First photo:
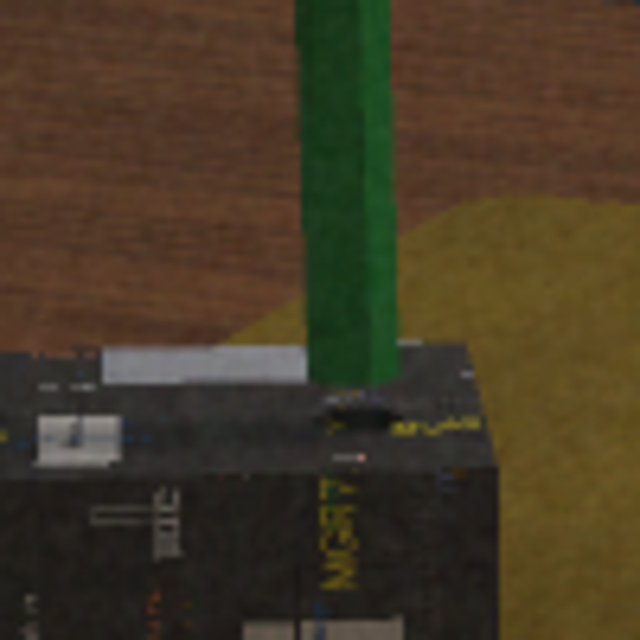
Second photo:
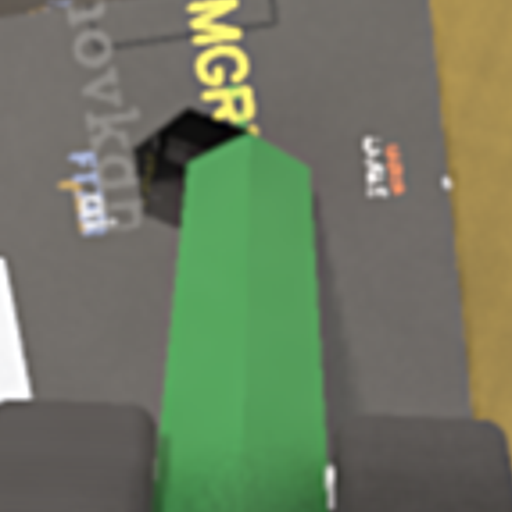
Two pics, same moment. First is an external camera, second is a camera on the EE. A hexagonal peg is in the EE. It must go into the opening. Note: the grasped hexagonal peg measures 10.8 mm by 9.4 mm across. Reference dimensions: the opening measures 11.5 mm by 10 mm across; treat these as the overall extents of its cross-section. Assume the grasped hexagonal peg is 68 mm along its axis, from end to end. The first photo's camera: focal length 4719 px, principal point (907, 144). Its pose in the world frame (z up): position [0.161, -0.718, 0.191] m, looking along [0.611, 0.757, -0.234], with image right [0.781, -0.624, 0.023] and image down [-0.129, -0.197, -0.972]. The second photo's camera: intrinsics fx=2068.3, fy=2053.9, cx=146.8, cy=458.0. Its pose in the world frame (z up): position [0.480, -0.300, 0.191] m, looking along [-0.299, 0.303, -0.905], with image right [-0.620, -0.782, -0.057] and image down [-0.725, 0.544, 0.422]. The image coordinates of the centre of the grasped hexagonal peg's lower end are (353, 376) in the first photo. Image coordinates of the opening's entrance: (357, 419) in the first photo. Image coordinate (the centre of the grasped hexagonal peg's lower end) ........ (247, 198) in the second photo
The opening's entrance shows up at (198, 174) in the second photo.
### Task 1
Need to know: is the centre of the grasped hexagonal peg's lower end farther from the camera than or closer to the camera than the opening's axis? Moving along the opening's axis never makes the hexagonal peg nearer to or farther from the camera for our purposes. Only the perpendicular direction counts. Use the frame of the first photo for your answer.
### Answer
closer
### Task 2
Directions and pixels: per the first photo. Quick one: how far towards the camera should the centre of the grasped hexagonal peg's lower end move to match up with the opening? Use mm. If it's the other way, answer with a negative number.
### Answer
-4.0
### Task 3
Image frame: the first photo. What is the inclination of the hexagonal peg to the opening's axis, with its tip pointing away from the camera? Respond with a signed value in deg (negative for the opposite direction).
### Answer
0
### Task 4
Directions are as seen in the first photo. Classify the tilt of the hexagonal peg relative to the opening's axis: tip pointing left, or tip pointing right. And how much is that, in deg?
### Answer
1° right
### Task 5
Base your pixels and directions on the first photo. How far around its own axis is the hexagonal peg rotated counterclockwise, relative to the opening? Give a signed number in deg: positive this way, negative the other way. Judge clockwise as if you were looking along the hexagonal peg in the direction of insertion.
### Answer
-10
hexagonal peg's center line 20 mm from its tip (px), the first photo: (348, 210)
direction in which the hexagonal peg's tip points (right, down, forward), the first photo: [0.00, 0.97, 0.24]
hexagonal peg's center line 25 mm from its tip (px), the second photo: (244, 320)
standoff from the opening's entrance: 6.5 mm
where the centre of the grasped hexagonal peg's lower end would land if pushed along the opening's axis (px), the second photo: (248, 174)
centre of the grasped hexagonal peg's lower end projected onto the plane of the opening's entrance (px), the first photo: (354, 429)
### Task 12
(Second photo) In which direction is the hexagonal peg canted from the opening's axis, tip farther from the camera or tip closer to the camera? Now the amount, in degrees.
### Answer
1° closer
